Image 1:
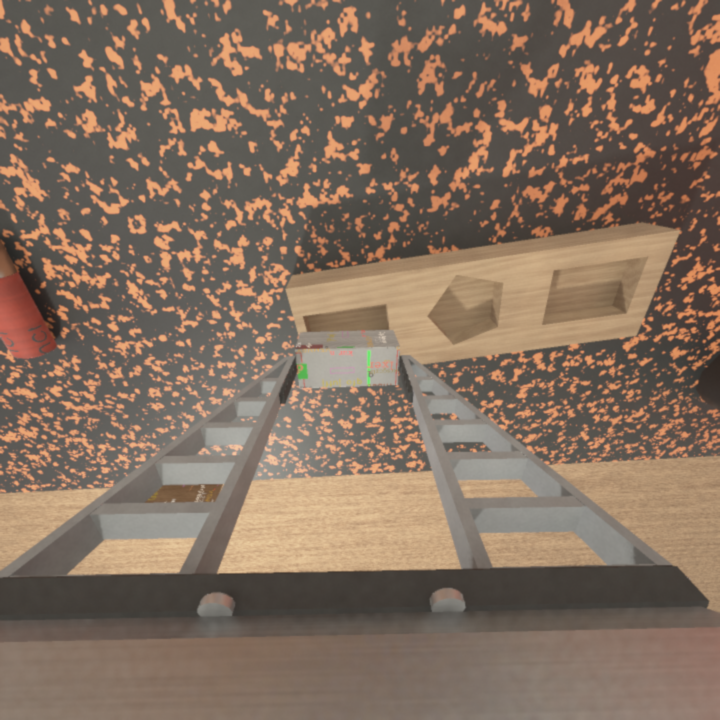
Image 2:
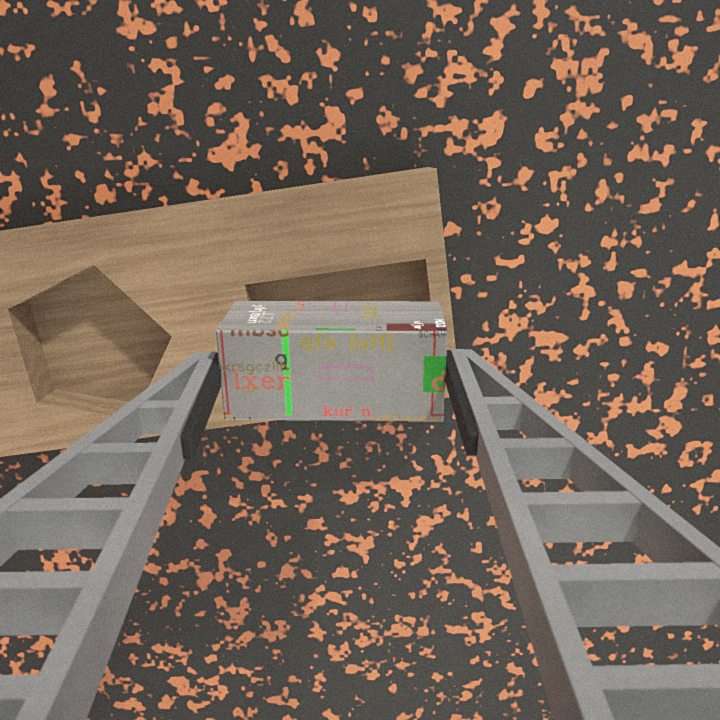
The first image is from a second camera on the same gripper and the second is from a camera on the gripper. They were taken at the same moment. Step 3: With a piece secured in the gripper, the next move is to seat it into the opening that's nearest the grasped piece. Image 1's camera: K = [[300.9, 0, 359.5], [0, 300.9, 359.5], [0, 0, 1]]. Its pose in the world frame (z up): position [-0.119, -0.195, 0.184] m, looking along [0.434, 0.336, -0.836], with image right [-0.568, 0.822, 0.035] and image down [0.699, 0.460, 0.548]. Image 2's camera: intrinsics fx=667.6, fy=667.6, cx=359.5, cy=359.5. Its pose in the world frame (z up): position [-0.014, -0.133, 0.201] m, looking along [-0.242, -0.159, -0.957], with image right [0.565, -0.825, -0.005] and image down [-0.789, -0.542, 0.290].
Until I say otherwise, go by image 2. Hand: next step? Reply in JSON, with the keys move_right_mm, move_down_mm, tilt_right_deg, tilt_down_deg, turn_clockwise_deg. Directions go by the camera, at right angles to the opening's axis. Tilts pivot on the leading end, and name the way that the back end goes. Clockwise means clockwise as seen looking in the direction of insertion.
{"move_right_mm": -0.1, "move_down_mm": -1.0, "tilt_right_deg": 1, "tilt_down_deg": -6, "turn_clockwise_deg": -8}
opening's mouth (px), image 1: (347,327)
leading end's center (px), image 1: (347,349)
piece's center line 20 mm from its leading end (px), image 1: (348,367)
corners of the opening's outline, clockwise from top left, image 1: (302,316), (387,303), (390,338), (311,349)
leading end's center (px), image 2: (337,342)
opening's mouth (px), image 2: (341,312)
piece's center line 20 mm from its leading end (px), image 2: (332,376)
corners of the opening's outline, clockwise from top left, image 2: (244,284), (425,258), (435,340), (260,364)
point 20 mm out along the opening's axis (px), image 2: (338,331)
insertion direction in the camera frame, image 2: [0.01, -0.29, 0.96]
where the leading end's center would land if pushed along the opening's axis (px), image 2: (341,316)
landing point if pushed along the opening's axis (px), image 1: (347,325)
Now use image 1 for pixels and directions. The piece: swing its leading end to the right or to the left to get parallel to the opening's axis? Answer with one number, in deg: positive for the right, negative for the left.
1
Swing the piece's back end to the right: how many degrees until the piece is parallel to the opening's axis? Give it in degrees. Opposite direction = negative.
-1
